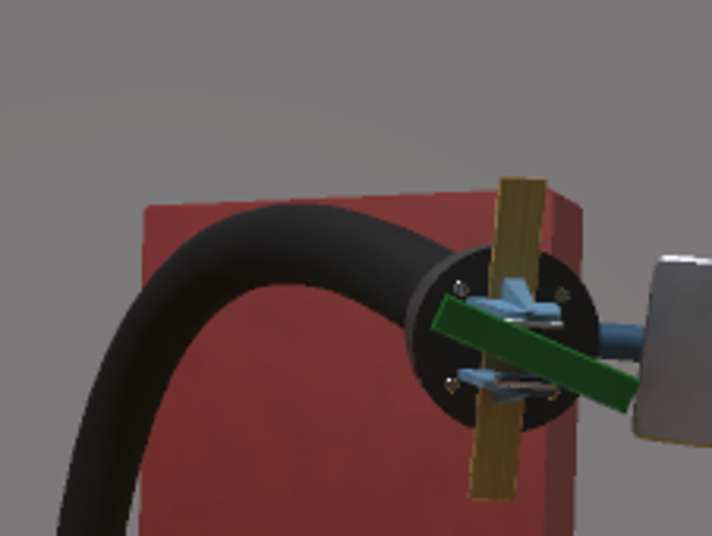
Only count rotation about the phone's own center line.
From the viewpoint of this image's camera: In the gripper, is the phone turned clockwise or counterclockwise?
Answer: Clockwise
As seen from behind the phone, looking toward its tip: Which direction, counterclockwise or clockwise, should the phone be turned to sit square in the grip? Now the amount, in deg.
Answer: 19° clockwise
